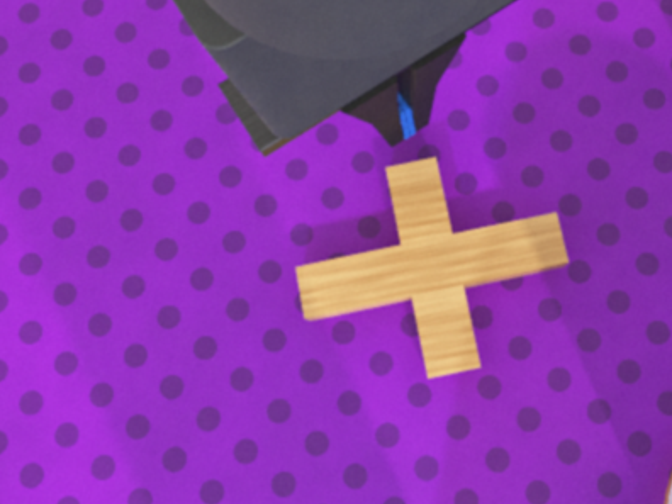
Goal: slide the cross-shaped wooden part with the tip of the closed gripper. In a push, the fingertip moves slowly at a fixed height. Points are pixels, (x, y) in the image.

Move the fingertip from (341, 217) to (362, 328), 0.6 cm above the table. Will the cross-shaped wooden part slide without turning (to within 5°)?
No.
